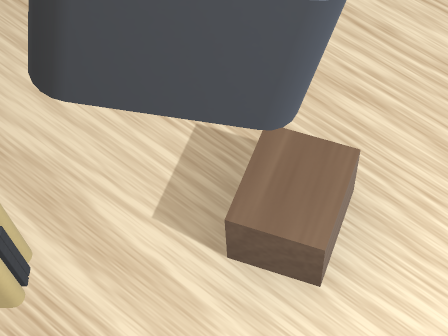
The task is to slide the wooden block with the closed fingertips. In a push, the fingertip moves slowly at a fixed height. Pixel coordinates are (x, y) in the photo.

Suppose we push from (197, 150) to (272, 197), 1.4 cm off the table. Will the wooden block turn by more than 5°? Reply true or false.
false

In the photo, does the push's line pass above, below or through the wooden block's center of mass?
Through it

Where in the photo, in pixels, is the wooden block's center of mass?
(292, 204)

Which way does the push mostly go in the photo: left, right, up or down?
right
